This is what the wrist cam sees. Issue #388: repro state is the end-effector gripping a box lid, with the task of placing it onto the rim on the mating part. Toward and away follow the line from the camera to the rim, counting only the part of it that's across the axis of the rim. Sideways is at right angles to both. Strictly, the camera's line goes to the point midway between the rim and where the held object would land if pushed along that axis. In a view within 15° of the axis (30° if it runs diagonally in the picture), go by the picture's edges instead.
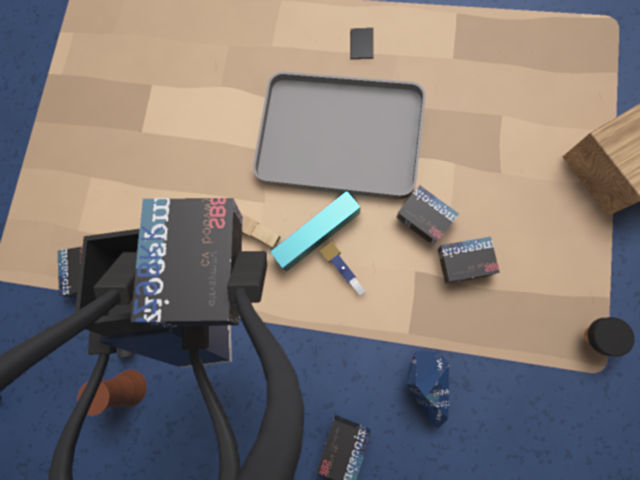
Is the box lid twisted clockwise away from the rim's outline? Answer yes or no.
Yes
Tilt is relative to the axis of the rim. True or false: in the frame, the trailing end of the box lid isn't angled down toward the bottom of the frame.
False
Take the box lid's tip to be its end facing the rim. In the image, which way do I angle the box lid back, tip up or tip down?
Tip down
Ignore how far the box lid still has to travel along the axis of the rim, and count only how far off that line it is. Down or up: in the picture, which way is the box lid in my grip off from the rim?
up
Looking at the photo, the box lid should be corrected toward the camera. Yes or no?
No
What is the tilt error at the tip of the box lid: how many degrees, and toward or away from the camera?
9° away from the camera
